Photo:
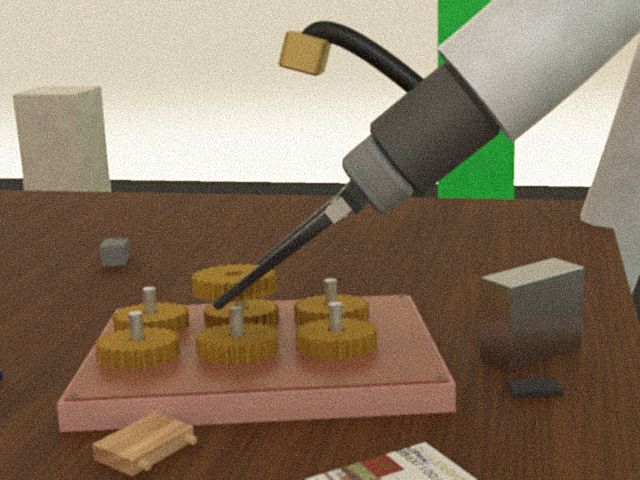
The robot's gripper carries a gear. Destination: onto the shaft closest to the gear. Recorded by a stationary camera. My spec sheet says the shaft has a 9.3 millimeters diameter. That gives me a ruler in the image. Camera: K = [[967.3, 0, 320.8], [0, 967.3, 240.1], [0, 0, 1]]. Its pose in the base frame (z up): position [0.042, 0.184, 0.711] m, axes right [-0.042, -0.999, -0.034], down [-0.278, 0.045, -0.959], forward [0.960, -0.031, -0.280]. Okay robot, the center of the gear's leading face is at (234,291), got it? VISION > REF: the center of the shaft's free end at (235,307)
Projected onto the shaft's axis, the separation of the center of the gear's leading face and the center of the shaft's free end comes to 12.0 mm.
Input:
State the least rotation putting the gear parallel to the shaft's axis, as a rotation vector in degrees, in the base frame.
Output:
[0, 0, 0]

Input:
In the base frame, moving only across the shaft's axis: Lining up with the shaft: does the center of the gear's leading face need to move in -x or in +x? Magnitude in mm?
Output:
Can't tell exactly from this view: probably between 4.0 mm -x and 7.0 mm +x. I'd look again from closer, or from another side.

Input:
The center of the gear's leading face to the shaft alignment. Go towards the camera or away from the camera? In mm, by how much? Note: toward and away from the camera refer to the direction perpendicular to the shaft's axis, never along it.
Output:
Unclear from this view: somewhere between 4.0 mm towards and 7.0 mm away. I'd look again from closer, or from another side.

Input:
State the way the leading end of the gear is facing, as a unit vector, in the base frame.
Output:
[-0.08, 0.00, -1.00]

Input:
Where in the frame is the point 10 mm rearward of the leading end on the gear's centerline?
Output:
(233,276)

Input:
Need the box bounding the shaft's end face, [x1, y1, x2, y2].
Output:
[229, 306, 241, 309]

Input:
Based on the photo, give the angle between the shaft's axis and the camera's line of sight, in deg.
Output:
75 deg

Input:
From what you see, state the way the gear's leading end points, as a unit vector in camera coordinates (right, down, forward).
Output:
[0.03, 0.98, 0.20]

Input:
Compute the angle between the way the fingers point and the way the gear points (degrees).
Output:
52 deg

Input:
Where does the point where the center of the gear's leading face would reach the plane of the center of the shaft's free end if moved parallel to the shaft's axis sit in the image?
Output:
(235,307)
